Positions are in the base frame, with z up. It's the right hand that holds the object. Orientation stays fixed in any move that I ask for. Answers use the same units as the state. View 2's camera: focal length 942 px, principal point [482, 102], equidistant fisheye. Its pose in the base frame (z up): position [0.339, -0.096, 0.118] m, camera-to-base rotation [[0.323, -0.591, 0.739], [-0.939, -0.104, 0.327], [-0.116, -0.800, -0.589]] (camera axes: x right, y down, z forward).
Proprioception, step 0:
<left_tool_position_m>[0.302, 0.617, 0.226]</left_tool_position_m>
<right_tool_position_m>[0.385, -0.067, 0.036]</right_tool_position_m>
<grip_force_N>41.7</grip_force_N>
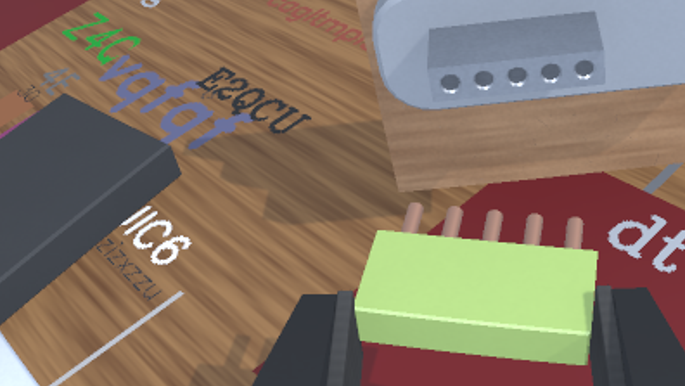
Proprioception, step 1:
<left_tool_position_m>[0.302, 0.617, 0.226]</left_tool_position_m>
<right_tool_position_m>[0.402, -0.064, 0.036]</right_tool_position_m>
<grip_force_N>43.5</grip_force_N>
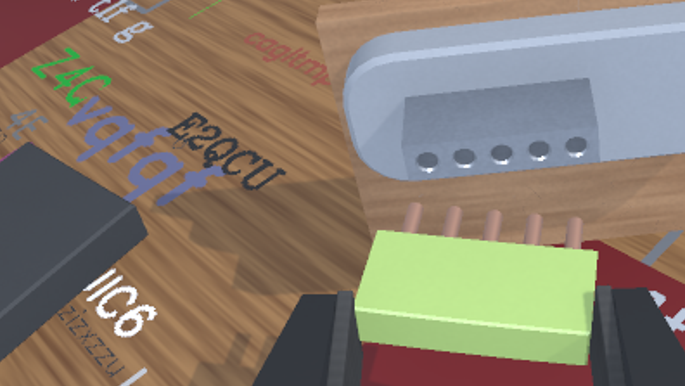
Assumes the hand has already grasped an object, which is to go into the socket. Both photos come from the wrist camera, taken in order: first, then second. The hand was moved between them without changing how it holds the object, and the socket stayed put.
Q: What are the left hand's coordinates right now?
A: [0.302, 0.617, 0.226]
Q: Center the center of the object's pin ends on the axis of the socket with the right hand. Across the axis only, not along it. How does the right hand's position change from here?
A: [0.000, -0.001, 0.000]
